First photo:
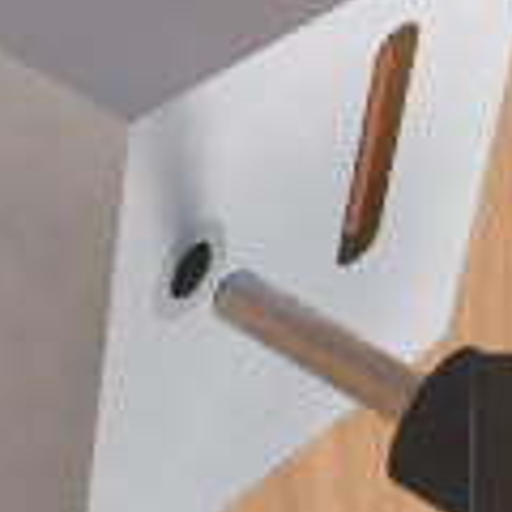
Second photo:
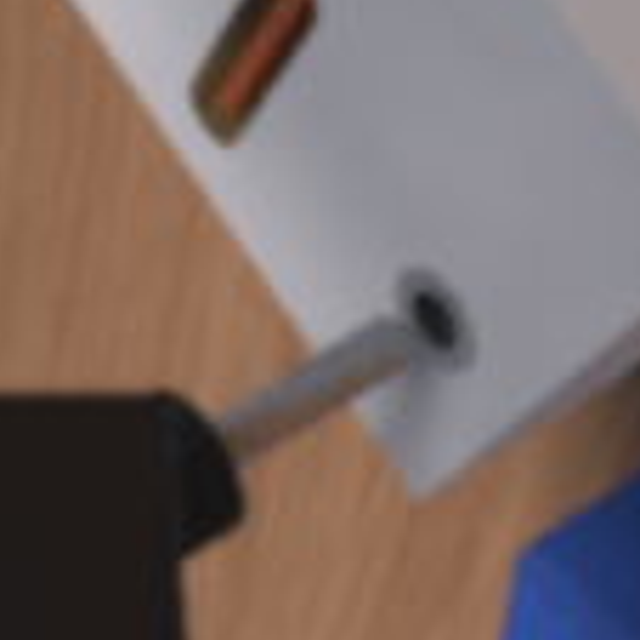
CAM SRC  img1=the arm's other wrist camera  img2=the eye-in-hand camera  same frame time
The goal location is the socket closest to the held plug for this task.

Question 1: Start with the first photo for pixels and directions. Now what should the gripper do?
It's lined up and straight, so push it straight in.
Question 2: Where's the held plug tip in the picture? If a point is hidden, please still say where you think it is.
(225, 289)
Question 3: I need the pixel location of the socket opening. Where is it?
(190, 270)
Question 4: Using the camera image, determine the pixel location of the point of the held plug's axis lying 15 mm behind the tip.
(398, 393)
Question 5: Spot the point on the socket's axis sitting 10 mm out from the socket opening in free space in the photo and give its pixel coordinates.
(303, 337)
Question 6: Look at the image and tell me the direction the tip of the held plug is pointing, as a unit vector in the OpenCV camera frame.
[-0.81, -0.49, 0.33]
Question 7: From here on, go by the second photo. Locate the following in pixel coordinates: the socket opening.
(434, 320)
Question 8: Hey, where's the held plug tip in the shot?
(400, 337)
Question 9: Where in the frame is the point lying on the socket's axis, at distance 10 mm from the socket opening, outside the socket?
(322, 386)
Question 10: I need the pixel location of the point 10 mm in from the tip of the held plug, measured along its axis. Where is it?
(287, 404)
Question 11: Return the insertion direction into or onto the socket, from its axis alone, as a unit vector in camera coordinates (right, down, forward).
[0.83, -0.46, 0.32]
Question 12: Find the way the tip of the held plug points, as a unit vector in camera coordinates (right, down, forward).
[0.82, -0.46, 0.32]
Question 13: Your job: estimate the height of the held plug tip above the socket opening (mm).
3.0 mm
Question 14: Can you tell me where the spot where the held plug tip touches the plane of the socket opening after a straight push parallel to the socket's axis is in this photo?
(433, 318)
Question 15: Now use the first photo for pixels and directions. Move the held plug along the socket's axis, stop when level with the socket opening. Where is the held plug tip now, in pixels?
(192, 270)
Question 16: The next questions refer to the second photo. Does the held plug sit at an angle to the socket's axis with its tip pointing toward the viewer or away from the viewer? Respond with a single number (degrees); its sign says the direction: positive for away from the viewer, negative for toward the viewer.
0
